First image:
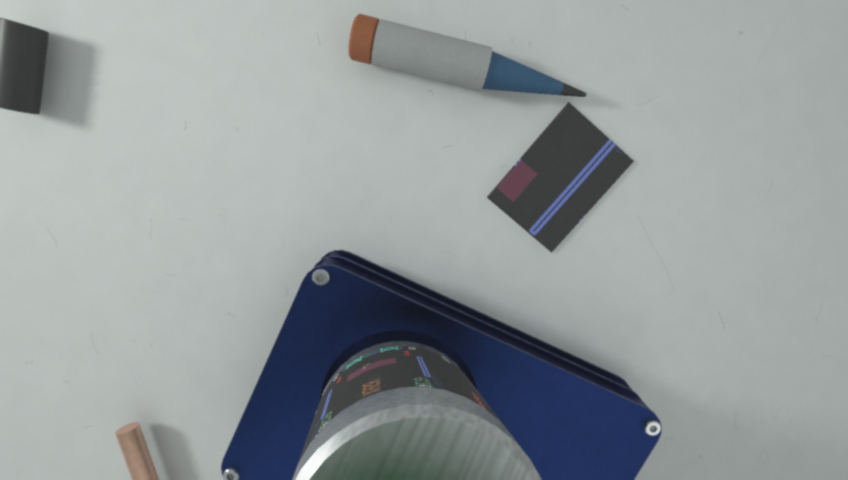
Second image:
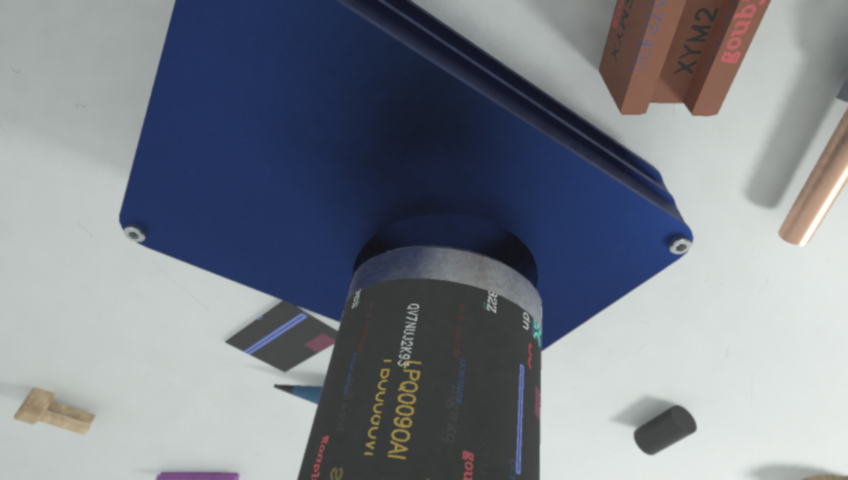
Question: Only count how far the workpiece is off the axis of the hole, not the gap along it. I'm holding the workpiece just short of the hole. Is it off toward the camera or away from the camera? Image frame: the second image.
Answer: It's off toward the camera.
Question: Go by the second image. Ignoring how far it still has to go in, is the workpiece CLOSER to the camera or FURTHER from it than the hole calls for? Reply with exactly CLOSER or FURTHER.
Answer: CLOSER
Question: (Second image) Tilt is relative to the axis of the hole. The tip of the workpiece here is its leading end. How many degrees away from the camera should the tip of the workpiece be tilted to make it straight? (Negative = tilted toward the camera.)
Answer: 11°
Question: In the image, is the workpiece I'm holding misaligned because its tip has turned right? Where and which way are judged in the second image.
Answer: Yes
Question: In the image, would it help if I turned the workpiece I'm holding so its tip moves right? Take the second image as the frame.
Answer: No
